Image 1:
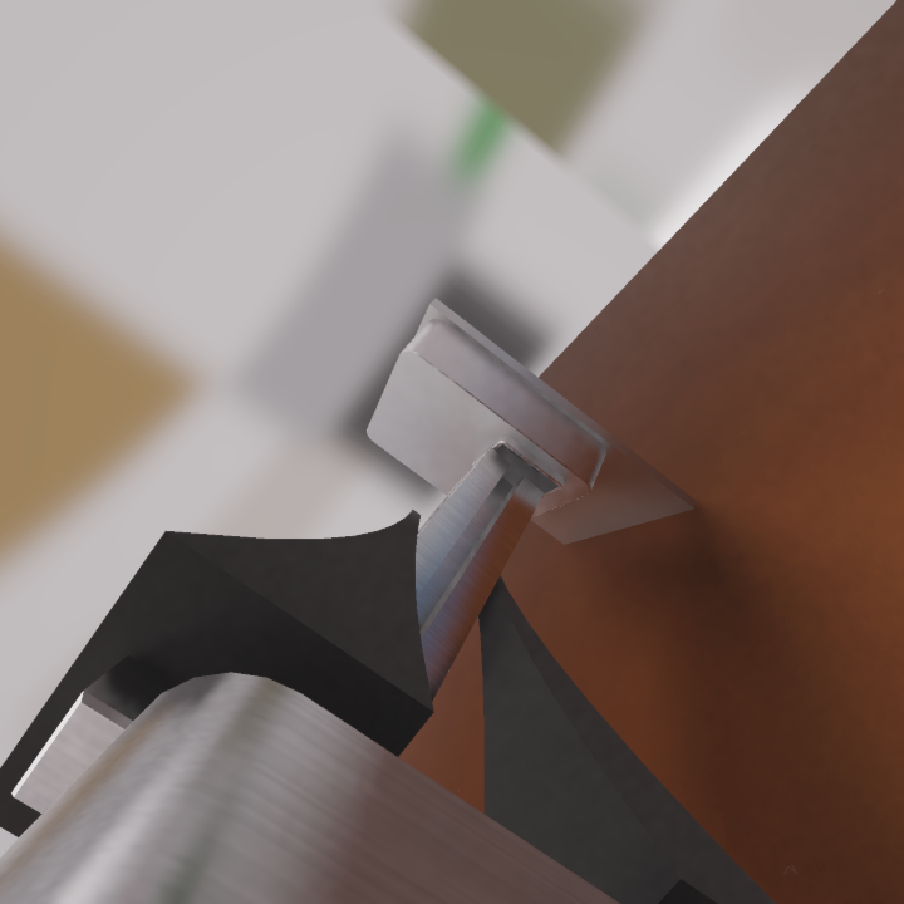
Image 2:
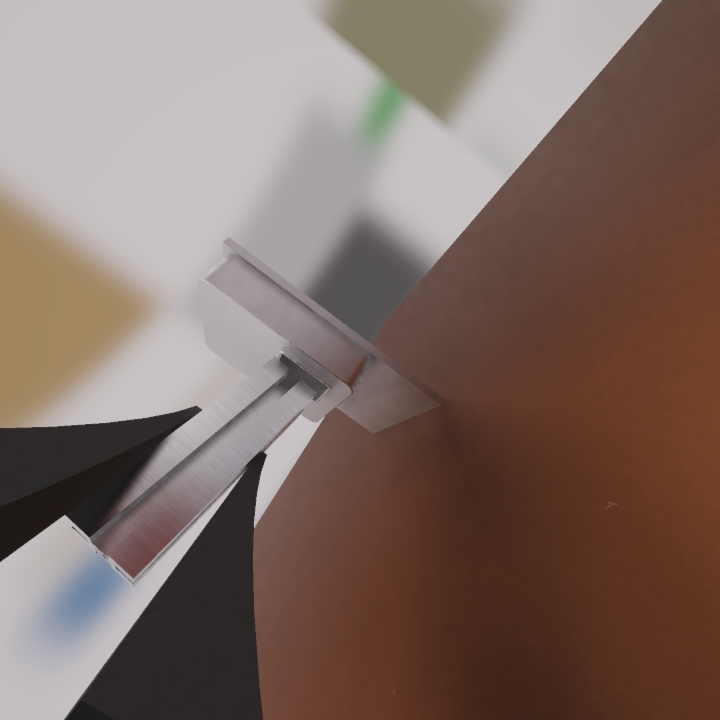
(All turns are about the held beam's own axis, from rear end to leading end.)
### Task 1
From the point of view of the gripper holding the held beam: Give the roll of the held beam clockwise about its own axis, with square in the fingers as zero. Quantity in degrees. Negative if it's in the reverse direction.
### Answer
-1
